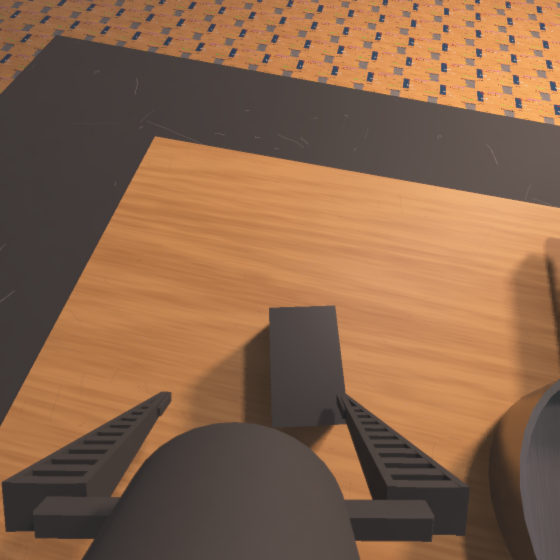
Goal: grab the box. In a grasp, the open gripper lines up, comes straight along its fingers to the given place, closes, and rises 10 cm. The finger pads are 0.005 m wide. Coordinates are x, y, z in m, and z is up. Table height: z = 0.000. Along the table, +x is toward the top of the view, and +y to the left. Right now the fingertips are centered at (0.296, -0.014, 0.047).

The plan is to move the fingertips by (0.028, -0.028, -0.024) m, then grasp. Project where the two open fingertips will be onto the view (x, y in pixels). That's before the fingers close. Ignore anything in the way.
(236, 349) and (371, 352)

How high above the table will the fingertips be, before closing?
0.023 m

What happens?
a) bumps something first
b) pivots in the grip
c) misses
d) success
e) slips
d

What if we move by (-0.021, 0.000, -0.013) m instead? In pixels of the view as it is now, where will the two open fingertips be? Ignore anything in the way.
(174, 439) and (334, 441)

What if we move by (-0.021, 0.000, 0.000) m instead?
(165, 442) and (339, 444)

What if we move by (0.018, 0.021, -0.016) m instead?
(148, 364) and (292, 366)

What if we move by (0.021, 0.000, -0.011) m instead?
(182, 358) and (330, 360)

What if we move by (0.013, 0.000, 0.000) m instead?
(175, 368) and (334, 371)
